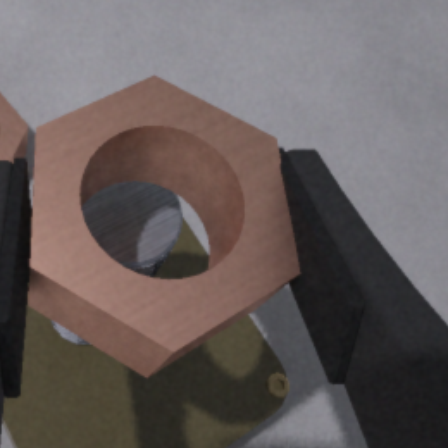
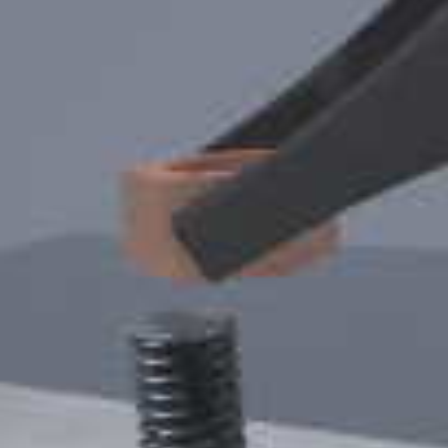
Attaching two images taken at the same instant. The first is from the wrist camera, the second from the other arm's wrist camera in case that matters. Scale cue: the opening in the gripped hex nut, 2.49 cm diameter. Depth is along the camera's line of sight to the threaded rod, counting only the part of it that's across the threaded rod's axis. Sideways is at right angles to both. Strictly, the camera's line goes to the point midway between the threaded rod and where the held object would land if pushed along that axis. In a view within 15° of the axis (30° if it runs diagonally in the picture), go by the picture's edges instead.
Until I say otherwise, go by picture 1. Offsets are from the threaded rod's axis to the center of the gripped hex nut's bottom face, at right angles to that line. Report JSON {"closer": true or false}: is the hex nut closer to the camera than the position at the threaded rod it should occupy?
{"closer": true}
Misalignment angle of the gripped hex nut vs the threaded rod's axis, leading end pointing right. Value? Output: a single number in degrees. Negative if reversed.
1
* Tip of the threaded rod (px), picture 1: [127, 210]
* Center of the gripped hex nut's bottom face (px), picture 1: [140, 245]
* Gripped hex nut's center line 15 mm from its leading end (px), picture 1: [156, 211]
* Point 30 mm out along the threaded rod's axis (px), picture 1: [159, 137]
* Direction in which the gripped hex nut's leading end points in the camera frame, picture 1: [-0.10, 0.50, 0.86]
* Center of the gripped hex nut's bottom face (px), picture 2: [232, 259]
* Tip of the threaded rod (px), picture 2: [181, 320]
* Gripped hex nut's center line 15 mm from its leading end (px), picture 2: [227, 188]
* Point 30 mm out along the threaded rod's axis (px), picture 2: [169, 179]
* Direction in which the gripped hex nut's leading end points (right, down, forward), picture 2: [0.06, 0.97, 0.25]
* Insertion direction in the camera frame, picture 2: [0.06, 0.97, 0.23]
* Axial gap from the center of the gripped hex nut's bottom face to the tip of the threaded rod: 12.3 mm
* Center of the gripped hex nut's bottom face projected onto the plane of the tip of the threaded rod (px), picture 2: [237, 317]
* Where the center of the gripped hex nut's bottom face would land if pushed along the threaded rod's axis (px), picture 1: [128, 267]
